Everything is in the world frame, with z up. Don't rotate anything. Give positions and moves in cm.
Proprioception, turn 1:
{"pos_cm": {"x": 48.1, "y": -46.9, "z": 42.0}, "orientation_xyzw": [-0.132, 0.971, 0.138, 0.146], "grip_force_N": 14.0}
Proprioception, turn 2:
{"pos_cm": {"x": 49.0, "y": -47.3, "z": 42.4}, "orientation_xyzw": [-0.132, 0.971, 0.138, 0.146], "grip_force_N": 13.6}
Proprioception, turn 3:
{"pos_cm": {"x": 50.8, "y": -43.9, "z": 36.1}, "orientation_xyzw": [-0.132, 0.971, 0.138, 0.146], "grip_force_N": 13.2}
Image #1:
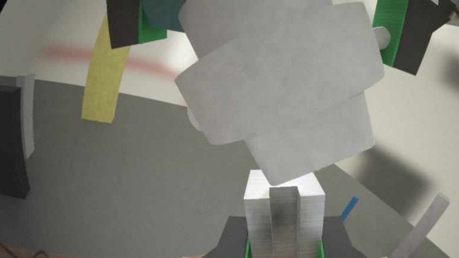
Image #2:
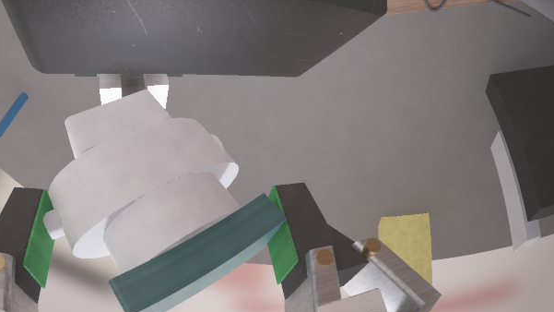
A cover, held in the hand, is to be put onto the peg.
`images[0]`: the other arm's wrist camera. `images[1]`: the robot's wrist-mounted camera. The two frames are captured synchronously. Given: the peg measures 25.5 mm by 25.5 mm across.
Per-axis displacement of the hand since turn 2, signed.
{"x": 1.8, "y": 3.4, "z": -6.3}
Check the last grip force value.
13.2 N
